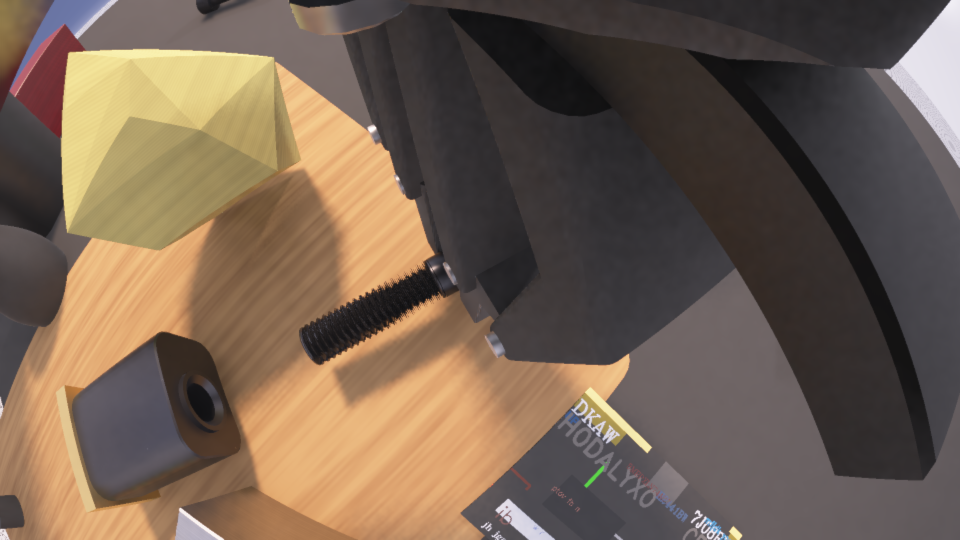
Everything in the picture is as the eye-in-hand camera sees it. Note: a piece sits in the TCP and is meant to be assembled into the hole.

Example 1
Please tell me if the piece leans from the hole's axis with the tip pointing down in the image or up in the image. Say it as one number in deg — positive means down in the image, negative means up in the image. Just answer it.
0
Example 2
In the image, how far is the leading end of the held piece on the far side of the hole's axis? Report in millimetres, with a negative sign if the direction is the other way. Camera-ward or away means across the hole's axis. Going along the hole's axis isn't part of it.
0.3
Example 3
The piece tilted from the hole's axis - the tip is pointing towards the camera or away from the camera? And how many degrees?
0 degrees
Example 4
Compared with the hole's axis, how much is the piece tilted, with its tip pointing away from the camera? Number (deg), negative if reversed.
0
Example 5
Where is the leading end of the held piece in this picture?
(309, 346)
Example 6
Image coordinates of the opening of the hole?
(205, 399)
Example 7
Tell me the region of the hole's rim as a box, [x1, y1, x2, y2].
[191, 380, 219, 419]
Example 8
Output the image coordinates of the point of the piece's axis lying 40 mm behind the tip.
(437, 277)
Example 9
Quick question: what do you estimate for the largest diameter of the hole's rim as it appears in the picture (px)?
42 px
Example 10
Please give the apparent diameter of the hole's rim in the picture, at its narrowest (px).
22 px
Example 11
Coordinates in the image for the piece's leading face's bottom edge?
(320, 365)
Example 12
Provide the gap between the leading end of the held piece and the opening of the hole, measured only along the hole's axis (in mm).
39.6 mm
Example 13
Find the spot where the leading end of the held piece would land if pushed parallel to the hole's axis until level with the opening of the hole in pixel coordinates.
(208, 403)
